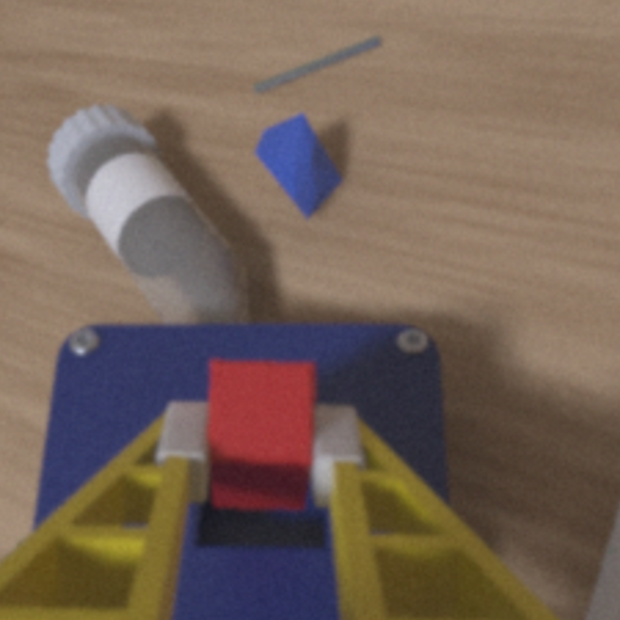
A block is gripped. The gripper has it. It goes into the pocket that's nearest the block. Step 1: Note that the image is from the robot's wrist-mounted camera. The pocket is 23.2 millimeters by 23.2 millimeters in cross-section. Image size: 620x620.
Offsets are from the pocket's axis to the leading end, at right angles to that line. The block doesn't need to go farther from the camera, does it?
Yes, it does.
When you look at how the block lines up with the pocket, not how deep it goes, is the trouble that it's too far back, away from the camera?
No
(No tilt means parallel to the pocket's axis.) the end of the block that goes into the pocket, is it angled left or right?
left
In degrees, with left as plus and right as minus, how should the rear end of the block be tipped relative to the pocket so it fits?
+2°
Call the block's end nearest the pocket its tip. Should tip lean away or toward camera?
toward
